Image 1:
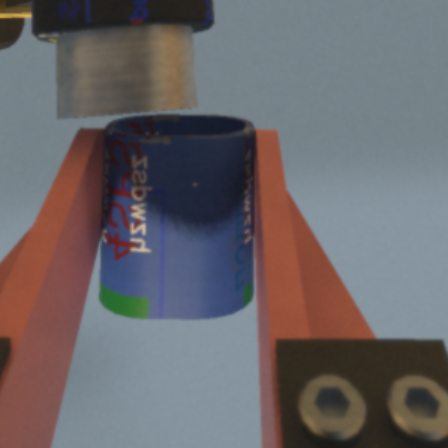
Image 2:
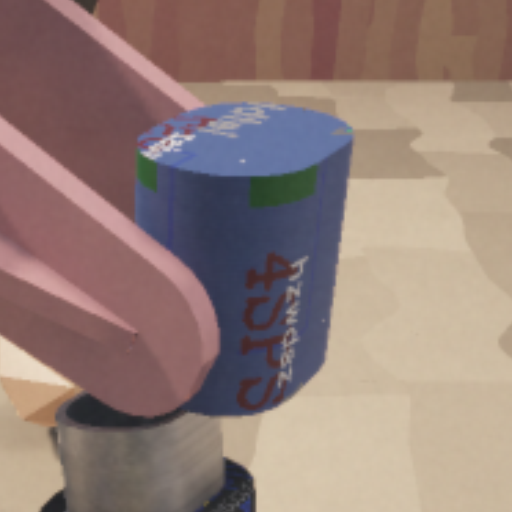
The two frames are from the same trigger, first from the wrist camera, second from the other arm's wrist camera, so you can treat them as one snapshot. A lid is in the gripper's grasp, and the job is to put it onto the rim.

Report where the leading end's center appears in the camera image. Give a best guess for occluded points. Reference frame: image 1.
(180, 124)
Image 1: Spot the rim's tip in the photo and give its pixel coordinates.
(128, 113)
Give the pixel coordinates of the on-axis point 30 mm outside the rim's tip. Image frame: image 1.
(135, 323)
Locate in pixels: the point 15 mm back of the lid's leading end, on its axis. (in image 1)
(178, 215)
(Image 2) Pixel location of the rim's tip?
(138, 397)
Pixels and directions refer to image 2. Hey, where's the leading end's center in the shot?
(230, 364)
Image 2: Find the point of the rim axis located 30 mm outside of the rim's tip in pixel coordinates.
(115, 137)
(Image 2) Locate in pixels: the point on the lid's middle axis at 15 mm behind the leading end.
(238, 245)
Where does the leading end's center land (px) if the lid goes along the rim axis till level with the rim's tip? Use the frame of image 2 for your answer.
(231, 384)
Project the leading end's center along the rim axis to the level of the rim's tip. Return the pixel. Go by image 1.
(179, 109)
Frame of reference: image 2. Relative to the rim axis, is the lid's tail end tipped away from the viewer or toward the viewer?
Toward
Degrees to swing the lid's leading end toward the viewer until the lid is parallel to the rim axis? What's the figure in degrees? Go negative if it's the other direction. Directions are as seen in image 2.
10
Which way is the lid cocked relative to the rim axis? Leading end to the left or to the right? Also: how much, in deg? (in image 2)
Left, 6°
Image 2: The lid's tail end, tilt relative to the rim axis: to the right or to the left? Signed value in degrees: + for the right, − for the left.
6
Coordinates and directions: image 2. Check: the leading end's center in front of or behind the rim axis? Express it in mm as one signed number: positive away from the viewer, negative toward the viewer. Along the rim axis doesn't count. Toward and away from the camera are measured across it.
2
